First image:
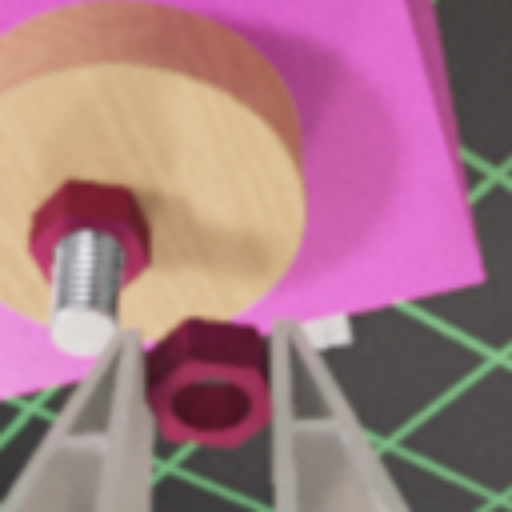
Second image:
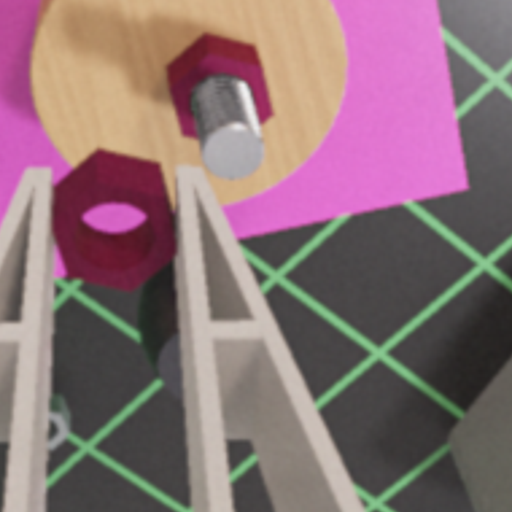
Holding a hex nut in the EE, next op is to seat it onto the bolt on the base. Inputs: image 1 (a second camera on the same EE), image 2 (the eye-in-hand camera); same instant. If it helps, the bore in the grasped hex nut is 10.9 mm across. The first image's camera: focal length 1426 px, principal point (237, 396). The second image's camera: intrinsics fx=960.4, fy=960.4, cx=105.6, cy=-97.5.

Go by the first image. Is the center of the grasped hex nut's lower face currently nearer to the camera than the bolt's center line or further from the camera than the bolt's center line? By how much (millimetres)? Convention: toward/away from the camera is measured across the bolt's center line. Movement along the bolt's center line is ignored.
Nearer, 4.7 mm

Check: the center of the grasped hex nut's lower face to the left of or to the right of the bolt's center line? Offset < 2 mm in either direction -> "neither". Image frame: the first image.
Right

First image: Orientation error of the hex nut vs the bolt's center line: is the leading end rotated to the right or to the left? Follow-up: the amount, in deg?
0°
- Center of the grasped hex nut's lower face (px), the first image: (211, 358)
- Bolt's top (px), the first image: (83, 333)
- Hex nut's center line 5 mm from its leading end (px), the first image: (211, 386)
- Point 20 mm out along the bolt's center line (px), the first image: (75, 443)
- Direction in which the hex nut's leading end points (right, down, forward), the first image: [-0.02, -0.75, 0.66]
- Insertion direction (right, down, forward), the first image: [-0.02, -0.75, 0.66]
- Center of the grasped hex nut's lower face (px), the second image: (114, 199)
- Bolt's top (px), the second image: (233, 153)
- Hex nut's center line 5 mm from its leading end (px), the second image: (114, 221)
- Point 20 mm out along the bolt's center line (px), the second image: (252, 239)
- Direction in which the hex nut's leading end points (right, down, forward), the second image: [0.00, -0.32, 0.95]
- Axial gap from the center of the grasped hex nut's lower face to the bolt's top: 8.3 mm
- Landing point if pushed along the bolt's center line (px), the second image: (113, 166)
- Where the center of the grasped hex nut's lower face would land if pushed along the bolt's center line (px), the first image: (210, 314)
